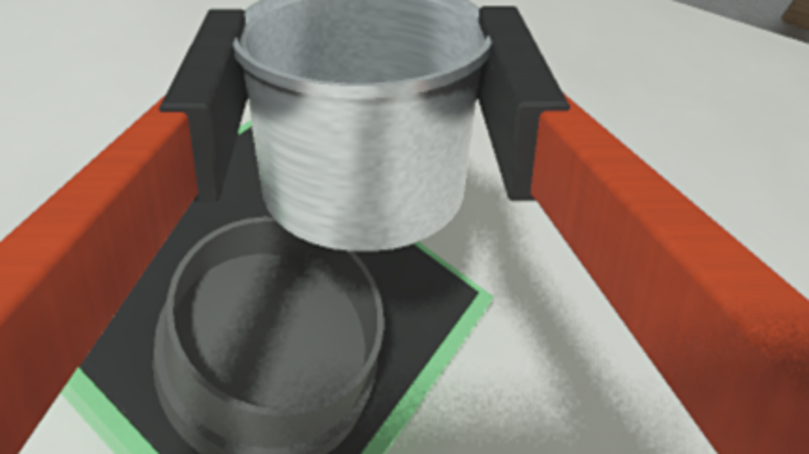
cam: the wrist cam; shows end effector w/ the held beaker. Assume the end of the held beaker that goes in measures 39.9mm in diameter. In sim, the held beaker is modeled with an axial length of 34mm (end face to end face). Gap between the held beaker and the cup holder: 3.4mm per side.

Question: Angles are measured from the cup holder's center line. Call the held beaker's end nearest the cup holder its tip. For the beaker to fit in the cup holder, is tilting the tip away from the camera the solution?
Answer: Yes
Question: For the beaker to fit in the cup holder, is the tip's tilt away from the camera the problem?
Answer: No
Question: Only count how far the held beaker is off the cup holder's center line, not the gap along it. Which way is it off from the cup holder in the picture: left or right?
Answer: Right
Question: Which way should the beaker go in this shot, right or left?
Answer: It should go left.
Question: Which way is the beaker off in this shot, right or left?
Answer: It's off to the right.
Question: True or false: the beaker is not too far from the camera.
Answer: False
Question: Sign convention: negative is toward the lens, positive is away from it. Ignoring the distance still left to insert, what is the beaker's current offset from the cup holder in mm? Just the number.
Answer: 5.7
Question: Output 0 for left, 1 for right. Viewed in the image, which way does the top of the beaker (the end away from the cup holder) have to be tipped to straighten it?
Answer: 1
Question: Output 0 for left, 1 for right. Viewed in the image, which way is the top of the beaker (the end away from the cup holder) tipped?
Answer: 0
